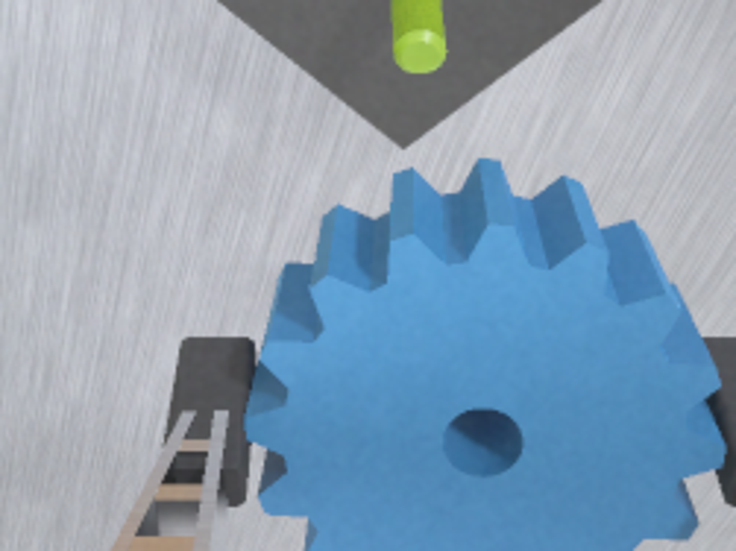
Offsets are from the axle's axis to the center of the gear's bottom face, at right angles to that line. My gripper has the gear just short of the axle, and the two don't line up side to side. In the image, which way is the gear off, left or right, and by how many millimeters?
Right, 3.3 mm
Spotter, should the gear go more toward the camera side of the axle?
Yes
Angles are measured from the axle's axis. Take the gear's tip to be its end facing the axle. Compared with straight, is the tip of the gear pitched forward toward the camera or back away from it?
The tip is pitched back away from the camera.
